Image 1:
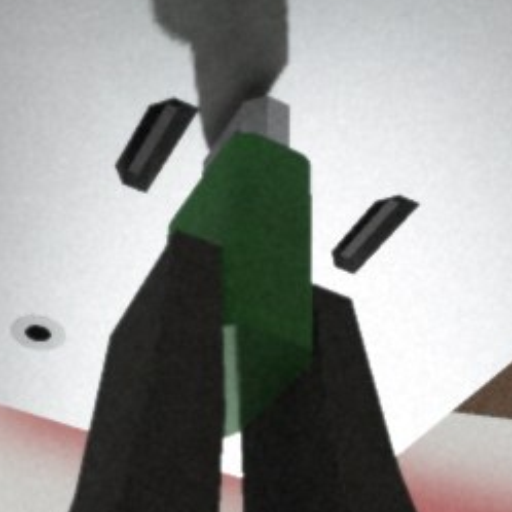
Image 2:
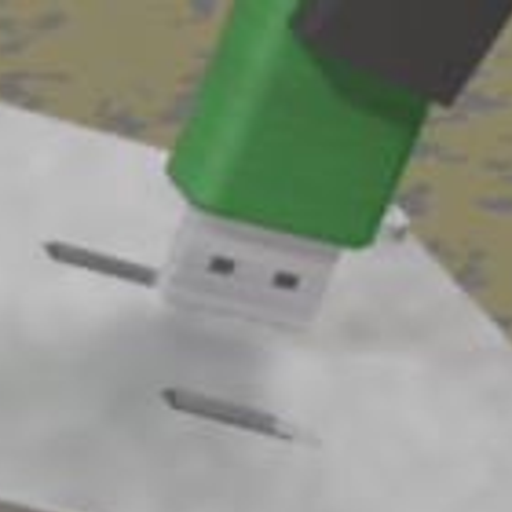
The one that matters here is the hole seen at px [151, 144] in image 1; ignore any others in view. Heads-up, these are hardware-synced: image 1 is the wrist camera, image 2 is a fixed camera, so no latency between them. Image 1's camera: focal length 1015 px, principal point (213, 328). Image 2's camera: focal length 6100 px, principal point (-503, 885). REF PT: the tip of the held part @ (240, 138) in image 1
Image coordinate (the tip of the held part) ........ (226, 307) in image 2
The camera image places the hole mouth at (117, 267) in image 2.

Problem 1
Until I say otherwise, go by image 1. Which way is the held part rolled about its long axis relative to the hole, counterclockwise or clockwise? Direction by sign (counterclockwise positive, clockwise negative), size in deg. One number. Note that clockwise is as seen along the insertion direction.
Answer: 0
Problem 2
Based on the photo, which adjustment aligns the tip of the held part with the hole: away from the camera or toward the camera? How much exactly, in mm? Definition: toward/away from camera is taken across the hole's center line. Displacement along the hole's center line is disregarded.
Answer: away, 3.3 mm
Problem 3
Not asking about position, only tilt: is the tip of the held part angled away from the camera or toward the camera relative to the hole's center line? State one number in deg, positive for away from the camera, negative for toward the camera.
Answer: -2
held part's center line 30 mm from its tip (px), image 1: (228, 354)
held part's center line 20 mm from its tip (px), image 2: (315, 94)
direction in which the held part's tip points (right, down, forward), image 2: [-0.32, 0.86, 0.40]
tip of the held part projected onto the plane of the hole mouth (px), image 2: (218, 325)
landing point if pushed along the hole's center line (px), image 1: (240, 128)
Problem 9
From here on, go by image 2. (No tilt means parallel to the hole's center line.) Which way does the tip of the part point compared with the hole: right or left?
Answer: Right
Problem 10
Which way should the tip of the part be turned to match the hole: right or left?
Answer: Left
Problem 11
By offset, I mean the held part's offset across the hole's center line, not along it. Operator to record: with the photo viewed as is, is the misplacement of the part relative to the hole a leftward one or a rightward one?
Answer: Rightward
